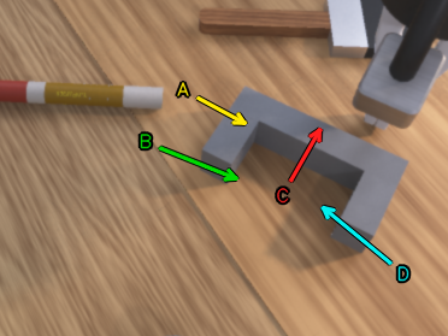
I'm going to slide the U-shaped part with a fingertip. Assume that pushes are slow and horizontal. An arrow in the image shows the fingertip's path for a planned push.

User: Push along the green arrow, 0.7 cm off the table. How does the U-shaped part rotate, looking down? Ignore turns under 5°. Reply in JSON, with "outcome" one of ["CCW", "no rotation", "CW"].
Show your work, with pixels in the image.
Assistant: The push goes from (160, 148) to (235, 178).
In the image, it goes mostly right.
The center of mass is at (305, 157). Projected to the push's height, it's at (303, 162).
The push's line passes below the center of mass.
Pushing right, below the center of mass, turns it counterclockwise.
Answer: {"outcome": "CCW"}
